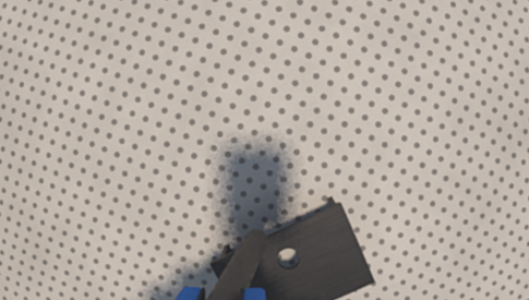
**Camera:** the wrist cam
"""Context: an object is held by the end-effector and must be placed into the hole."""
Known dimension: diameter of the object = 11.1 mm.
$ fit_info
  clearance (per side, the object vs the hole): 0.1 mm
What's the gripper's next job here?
Swing the object's tail end 6° right, pivoting on its tip. Move the object 16.1 mm right and 12.9 mm to the far side. Then slide it straight in.
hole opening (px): [288, 259]
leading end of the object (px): [256, 240]
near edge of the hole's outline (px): [289, 248]
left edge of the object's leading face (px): [244, 239]
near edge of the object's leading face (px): [256, 229]
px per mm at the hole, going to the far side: 1.8
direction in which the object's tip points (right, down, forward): [0.11, -0.32, 0.94]
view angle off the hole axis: 20°
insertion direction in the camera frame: [0.00, -0.33, 0.95]
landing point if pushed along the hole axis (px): [257, 234]
